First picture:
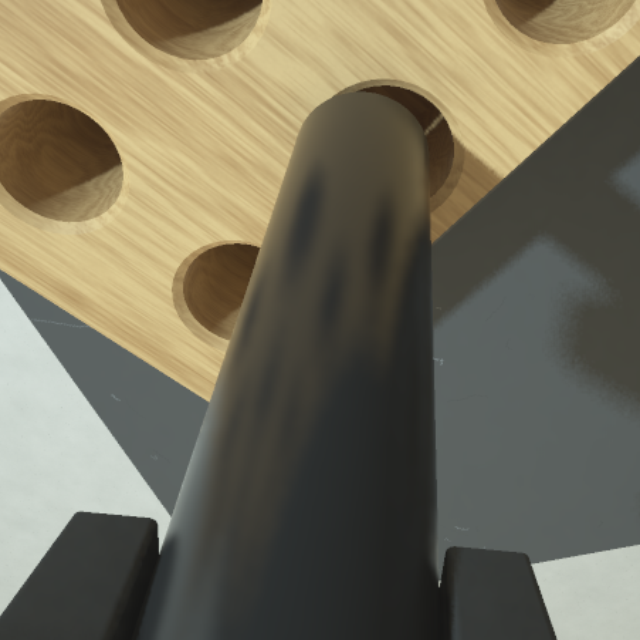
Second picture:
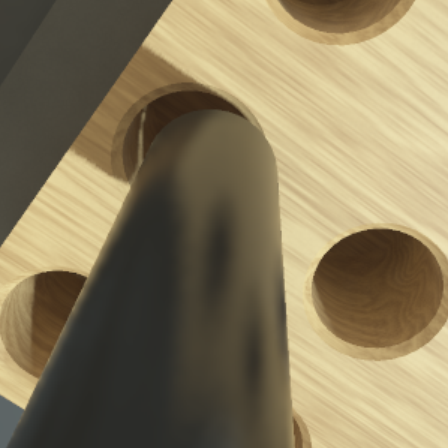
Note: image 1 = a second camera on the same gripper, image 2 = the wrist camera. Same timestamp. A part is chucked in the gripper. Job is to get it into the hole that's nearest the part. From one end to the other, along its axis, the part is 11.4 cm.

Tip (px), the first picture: [362, 156]
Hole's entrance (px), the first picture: [384, 156]
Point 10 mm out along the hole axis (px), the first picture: [382, 178]
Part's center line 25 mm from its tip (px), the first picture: [352, 218]
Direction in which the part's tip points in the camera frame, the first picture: [0.04, -0.54, 0.84]
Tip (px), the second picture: [210, 174]
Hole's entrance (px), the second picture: [189, 160]
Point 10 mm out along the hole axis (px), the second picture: [185, 175]
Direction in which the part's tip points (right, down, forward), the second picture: [0.03, -0.31, 0.95]
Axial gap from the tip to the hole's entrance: 4.3 mm
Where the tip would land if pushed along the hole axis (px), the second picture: [212, 167]
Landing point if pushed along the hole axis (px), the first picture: [363, 147]
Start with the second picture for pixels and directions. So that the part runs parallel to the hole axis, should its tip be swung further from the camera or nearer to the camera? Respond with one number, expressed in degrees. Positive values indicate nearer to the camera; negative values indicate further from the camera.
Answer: 0
